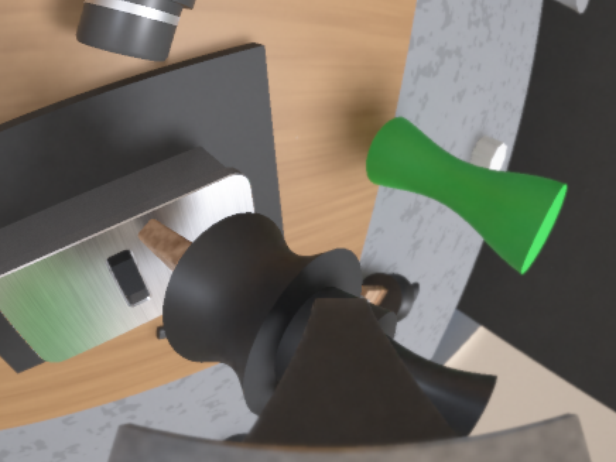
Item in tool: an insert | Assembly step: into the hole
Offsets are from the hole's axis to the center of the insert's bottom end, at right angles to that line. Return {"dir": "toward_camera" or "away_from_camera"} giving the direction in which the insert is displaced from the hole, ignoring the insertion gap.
{"dir": "toward_camera"}
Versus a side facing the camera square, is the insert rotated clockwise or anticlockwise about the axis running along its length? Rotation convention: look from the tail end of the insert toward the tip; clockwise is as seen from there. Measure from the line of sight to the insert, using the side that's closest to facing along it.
Clockwise
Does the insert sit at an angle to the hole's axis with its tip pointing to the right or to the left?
Left
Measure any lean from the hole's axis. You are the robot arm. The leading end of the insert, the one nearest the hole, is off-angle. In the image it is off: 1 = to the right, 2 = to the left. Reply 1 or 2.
2
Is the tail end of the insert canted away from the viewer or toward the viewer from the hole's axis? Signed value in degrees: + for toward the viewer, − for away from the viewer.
2.6
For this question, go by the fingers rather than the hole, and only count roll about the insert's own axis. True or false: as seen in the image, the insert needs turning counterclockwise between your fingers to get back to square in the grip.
False
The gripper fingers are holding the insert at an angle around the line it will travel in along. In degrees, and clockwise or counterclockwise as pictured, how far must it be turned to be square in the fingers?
17.5 degrees, clockwise
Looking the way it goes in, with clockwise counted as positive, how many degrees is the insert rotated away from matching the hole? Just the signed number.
-18.4
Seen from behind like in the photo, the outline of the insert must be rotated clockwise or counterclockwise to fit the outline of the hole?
clockwise
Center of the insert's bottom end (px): (164, 247)
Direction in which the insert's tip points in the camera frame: [-0.78, -0.21, 0.58]
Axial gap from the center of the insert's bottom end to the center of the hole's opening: 7 mm
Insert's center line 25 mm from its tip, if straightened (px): (209, 313)
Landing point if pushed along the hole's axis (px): (154, 232)
